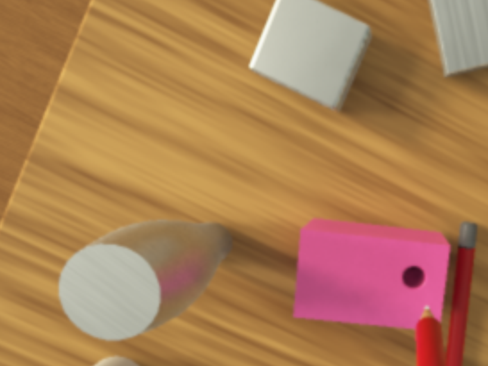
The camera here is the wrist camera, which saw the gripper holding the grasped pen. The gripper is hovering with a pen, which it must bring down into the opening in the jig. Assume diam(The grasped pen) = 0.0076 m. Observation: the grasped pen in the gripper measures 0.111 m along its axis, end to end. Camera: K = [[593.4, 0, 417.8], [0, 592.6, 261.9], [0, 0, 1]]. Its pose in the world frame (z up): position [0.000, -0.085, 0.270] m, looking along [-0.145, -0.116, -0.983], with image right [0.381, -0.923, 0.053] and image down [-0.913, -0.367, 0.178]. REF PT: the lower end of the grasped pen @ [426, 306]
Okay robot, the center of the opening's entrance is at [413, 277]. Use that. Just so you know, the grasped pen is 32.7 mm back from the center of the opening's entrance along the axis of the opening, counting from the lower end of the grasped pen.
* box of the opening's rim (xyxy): [402, 266, 425, 288]
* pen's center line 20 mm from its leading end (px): [429, 334]
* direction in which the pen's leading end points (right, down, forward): [-0.02, -0.33, 0.94]
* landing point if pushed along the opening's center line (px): [420, 284]
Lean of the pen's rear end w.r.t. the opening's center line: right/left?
left
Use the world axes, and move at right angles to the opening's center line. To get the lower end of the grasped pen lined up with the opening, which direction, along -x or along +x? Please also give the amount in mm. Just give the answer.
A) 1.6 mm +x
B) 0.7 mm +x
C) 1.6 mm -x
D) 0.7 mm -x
A
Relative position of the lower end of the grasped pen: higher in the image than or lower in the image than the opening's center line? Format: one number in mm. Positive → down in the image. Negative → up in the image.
2.8
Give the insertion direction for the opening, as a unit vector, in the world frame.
[0.00, 0.00, -1.00]
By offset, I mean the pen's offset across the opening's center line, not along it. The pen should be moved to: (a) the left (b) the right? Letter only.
a
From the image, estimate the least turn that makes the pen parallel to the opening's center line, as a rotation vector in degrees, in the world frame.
[-2, 9, 0]
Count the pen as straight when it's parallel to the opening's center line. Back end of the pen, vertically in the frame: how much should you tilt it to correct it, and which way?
9°, up
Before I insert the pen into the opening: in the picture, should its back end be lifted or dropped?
Lifted
